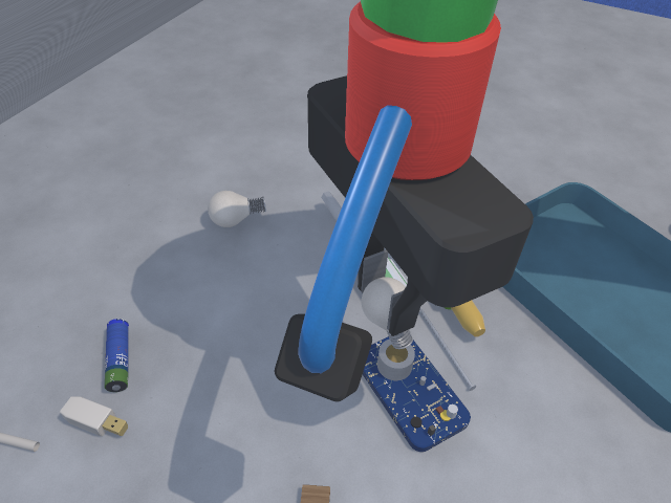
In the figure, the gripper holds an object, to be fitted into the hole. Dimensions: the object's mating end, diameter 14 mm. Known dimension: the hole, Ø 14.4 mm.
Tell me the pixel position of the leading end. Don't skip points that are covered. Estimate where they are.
(403, 342)
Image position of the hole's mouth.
(396, 352)
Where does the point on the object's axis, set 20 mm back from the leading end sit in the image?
(392, 317)
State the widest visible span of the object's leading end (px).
21 px
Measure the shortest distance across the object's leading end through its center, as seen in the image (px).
11 px
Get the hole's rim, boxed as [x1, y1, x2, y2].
[385, 343, 408, 362]
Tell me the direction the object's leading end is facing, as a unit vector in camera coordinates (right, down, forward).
[0.38, 0.85, 0.37]
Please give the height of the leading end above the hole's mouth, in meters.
0.0086 m
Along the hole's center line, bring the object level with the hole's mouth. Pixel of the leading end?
(401, 350)
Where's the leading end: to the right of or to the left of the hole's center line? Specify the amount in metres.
Right, 0.0027 m
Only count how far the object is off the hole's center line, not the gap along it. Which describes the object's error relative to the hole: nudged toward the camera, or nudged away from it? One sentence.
It's nudged away from the camera.
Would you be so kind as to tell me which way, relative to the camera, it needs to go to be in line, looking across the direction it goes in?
Toward the camera
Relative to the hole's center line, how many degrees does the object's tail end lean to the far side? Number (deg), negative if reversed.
19
